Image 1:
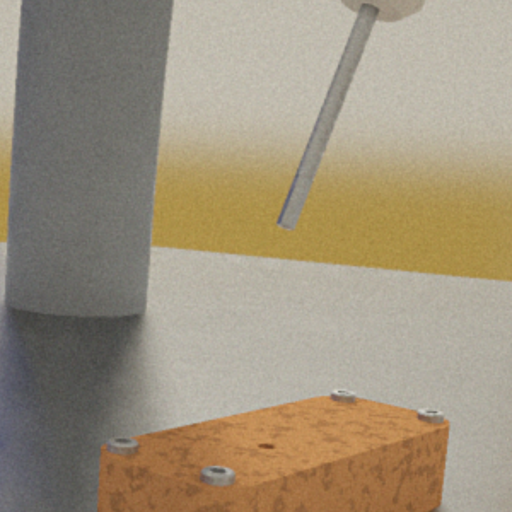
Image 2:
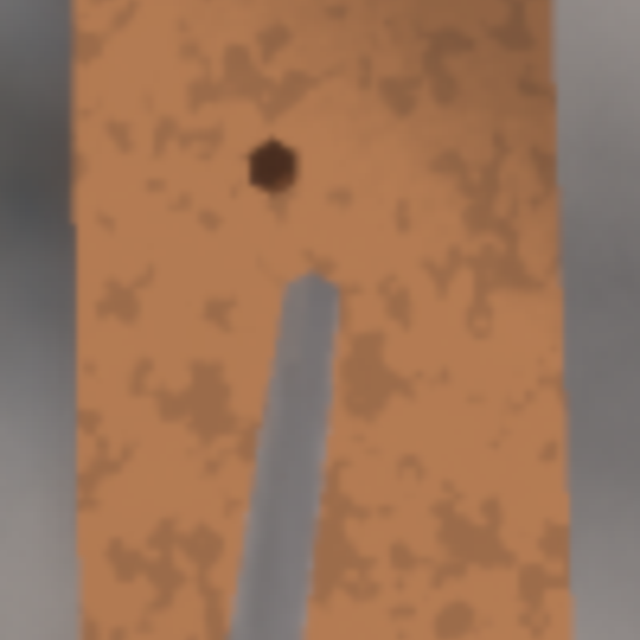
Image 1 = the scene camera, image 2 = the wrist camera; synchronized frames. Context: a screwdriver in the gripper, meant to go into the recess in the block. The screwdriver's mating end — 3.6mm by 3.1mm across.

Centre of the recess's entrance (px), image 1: [266, 446]
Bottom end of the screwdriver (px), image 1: [284, 227]
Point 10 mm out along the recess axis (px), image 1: [270, 396]
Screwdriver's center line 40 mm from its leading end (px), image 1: [362, 29]
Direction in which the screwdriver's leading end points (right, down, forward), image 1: [-0.36, 0.93, 0.03]
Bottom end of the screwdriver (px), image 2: [312, 298]
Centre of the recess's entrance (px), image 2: [272, 167]
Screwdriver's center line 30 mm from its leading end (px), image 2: [269, 613]
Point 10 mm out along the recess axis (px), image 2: [280, 192]
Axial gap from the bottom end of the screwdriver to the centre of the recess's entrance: 42.9 mm
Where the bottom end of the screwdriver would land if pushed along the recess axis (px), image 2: [272, 169]
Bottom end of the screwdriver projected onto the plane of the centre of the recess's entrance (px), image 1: [266, 446]
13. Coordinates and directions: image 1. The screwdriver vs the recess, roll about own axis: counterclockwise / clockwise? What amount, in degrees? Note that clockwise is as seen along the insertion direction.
Can't tell exactly from this view: probably between 19 deg clockwise and 10 deg counterclockwise. I'd look again from closer, or from another side.
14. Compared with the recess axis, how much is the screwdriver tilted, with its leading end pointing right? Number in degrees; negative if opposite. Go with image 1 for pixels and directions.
-17
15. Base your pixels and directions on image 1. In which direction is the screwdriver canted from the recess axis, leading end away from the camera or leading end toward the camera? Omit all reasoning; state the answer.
Toward
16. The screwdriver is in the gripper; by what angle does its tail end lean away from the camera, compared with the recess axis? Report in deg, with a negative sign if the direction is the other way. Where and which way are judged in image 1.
10
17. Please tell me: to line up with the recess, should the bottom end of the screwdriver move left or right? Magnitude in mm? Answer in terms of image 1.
Left, 0.1 mm
